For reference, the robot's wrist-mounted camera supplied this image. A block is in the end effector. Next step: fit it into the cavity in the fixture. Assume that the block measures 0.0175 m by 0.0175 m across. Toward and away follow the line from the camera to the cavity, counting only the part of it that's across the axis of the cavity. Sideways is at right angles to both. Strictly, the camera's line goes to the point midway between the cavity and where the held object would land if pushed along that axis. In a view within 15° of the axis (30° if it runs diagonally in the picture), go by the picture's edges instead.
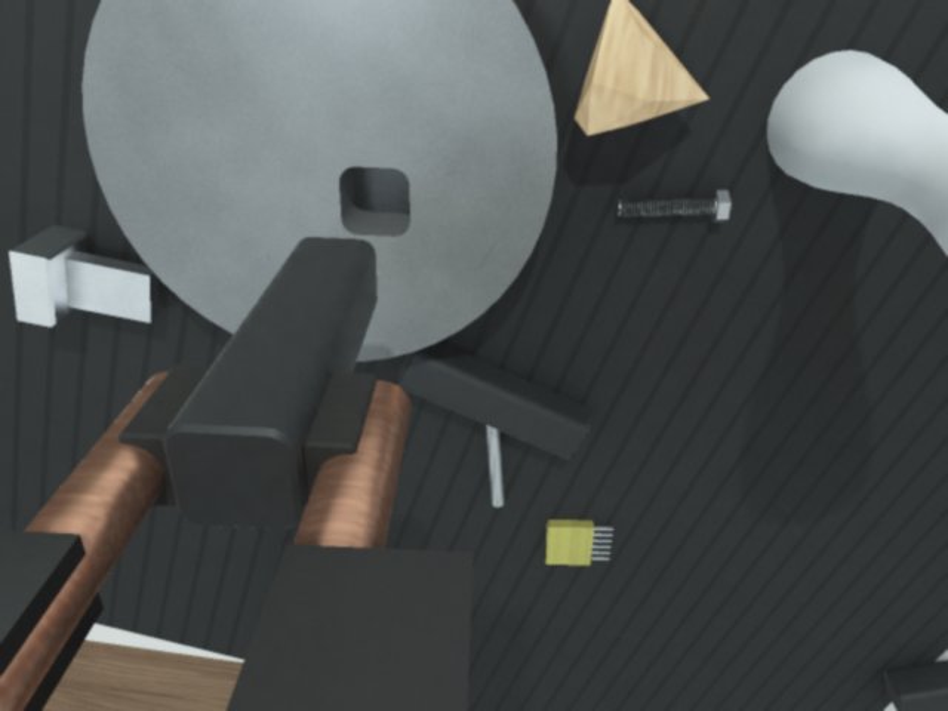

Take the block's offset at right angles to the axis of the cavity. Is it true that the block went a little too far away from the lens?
No
